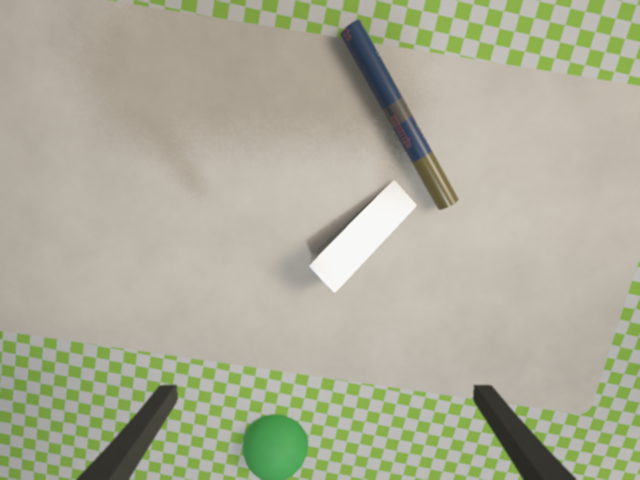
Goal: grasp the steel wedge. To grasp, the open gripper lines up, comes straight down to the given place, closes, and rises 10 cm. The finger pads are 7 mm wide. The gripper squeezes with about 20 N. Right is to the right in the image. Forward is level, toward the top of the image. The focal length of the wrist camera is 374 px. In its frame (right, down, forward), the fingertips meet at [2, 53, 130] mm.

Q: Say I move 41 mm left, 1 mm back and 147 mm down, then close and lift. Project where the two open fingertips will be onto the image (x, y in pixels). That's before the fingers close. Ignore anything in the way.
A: [198, 275] and [338, 275]

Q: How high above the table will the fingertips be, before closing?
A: 17 mm

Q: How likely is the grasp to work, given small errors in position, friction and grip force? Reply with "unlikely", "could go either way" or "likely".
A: unlikely

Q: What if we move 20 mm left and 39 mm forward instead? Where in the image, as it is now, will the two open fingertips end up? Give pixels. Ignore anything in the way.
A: [110, 285] and [421, 284]

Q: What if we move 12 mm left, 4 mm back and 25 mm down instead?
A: [171, 365] and [418, 364]

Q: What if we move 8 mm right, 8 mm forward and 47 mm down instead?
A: [231, 317] and [451, 317]
